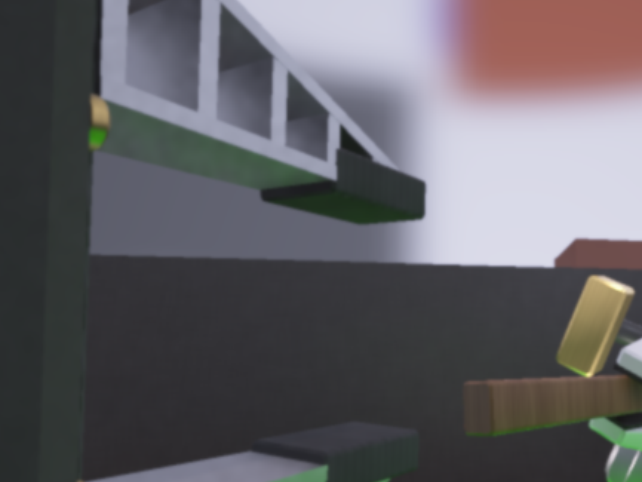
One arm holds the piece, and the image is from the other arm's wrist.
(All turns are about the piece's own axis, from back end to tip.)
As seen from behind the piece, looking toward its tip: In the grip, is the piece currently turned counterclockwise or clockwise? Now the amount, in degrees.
29° clockwise

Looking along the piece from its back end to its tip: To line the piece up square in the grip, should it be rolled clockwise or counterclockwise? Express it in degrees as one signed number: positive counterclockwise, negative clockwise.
29

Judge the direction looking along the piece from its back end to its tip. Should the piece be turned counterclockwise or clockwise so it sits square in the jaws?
Counterclockwise
